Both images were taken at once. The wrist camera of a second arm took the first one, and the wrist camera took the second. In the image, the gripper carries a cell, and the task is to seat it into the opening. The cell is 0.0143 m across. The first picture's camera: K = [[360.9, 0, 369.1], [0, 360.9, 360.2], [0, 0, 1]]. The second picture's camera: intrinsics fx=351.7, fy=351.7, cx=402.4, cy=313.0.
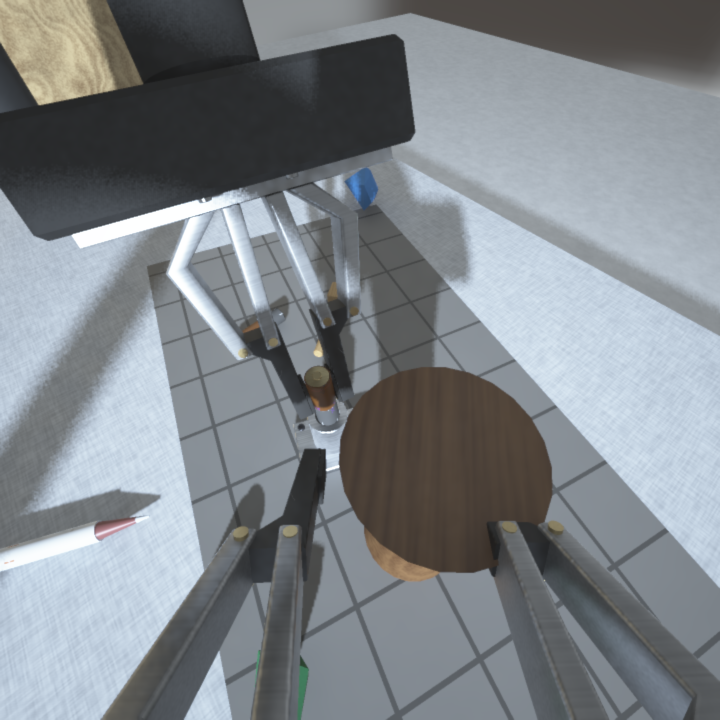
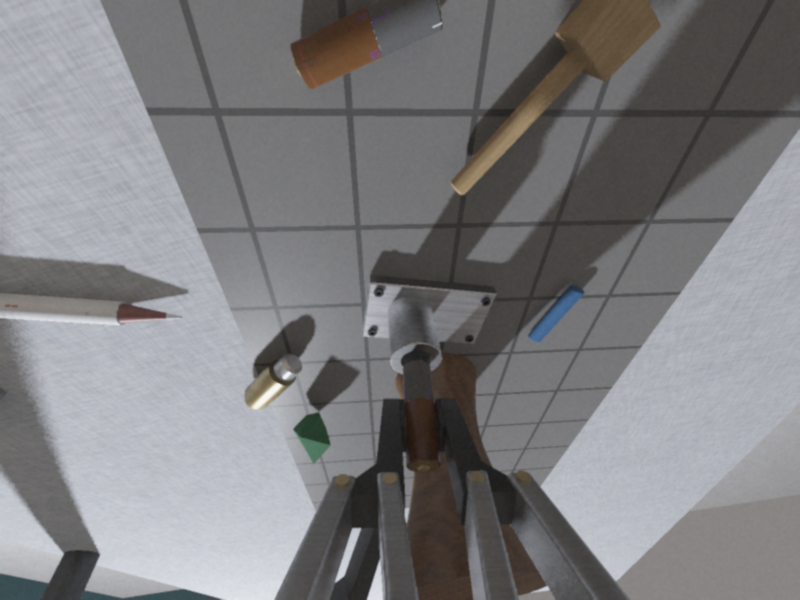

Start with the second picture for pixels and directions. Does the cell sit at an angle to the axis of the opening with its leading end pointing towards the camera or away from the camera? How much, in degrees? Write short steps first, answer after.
If it were straight, the cell would be seen about 52° from end-on
It's seen about 54° from end-on
Its rear end leans 54 - 52 = 2° away from the camera, so its leading end points towards the camera
Answer: 2° towards

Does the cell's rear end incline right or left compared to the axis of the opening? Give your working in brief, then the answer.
Leading end at (416, 367)
50 mm back along its center line: (423, 466)
If it were straight, that would be at (429, 464)
The difference has a component of 6.3 px left
At about 2.43 px/mm, that's 6.3 / 2.43 = 2.6 mm
Its rear end leans asin(2.6 / 50) = 3° that way, so its leading end points right
Answer: left

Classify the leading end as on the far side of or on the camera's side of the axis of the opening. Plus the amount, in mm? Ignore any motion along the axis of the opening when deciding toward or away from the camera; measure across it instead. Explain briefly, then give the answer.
The second picture: leading end at (416, 367), opening at (416, 360)
The first picture: leading end at (328, 415), opening at (327, 414)
Let g be the gap along the axis, d the offset away from the second picture's camera, and s the offset to the right in the second picture
s ≈ -0.4 mm
In the second picture it looks 3.6 mm out along the axis: 0.78 g + 0.63 d = 3.6
In the first picture it looks -1.0 mm out along the axis: 0.47 g - 0.83 d + 0.3 s = -1.0
Solving: g = 2.6 mm, d = 2.5 mm
Answer: 2.5 mm to the far side
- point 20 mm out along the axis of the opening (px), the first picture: (324, 399)
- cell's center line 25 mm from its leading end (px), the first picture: (323, 398)
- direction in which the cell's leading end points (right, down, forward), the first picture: [0.03, 0.54, 0.84]
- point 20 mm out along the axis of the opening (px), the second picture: (420, 393)
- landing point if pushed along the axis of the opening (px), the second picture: (416, 363)
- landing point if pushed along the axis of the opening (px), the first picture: (328, 417)

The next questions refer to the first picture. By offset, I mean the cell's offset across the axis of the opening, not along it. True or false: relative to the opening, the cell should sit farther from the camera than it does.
True

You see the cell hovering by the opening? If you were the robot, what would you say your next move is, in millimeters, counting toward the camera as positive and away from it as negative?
-2.5 mm
